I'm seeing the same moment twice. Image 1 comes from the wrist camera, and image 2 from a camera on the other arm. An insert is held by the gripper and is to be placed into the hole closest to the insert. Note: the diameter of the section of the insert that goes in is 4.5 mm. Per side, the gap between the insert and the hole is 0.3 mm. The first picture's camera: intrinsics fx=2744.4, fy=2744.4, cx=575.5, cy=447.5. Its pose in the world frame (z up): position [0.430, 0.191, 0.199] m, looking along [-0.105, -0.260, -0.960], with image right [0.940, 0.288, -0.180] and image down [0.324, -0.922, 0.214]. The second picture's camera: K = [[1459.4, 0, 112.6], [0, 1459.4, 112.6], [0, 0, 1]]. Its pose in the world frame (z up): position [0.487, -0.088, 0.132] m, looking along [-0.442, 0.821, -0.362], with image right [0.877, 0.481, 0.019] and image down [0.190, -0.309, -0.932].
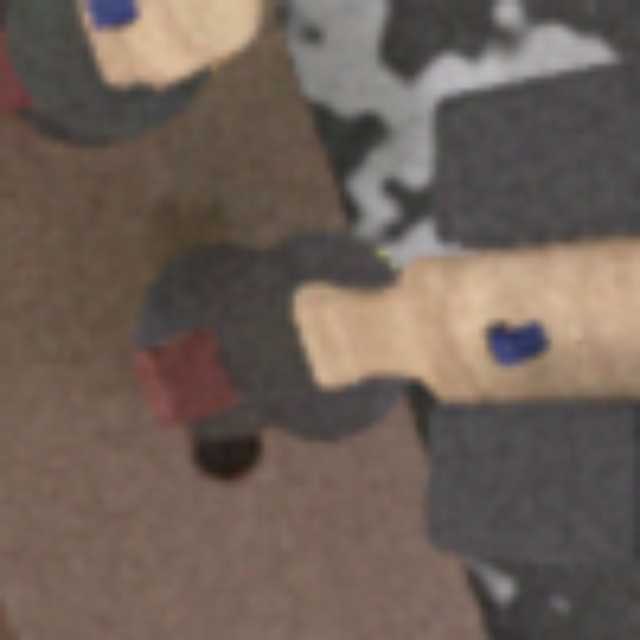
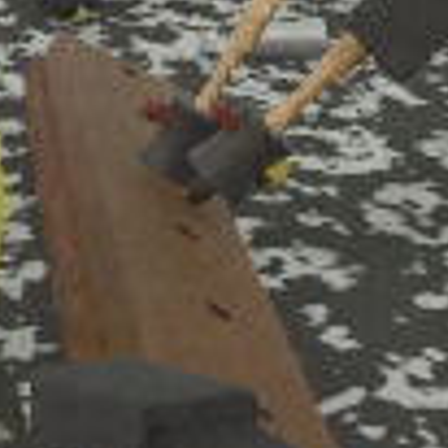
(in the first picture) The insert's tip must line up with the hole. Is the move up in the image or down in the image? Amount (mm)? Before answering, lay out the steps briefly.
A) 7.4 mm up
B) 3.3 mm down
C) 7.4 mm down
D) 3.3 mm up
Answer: Tip at (189, 342), hole at (227, 444)
Gap along the axis ≈ 2.8 mm
Pushed straight in, it lands at (184, 341)
Its miss has a component of 103.5 px up in the image
Scale that way ≈ 13.97 px/mm
Offset = 103.5 / 13.97 = 7.4 mm
Answer: C

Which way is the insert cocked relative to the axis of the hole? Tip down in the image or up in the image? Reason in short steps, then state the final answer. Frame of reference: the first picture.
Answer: Tip at (189, 342)
50 mm back along its center line: (558, 323)
If it were straight, that would be at (319, 368)
The difference has a component of 41.7 px up in the image
At about 18.58 px/mm, that's 41.7 / 18.58 = 2.2 mm
Its rear end leans asin(2.2 / 50) = 3° that way, so its tip points down in the image
Answer: down

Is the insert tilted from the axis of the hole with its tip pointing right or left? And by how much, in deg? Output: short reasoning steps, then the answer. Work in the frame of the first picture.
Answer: Tip at (189, 342)
50 mm back along its center line: (558, 323)
If it were straight, that would be at (319, 368)
The difference has a component of 246.8 px right
At about 18.12 px/mm, that's 246.8 / 18.12 = 13.6 mm
Its rear end leans asin(13.6 / 50) = 16° that way, so its tip points left
Answer: left, 16 degrees

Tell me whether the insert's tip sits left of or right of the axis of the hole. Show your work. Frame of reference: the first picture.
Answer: Tip at (189, 342), hole at (227, 444)
Gap along the axis ≈ 2.8 mm
Pushed straight in, it lands at (184, 341)
Its miss has a component of 41.7 px left
Scale that way ≈ 13.96 px/mm
Offset = 41.7 / 13.96 = 3.0 mm
Answer: left
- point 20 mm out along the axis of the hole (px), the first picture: (273, 463)
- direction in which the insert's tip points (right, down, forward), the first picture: [-0.52, -0.01, 0.85]
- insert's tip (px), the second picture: (189, 201)
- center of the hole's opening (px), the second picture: (191, 233)
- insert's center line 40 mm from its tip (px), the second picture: (345, 55)
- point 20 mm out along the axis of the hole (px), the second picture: (245, 142)
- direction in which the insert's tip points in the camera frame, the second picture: [-0.70, 0.68, 0.23]
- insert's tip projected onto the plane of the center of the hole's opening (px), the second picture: (182, 213)

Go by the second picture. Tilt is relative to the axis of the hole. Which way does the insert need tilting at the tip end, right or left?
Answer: Right
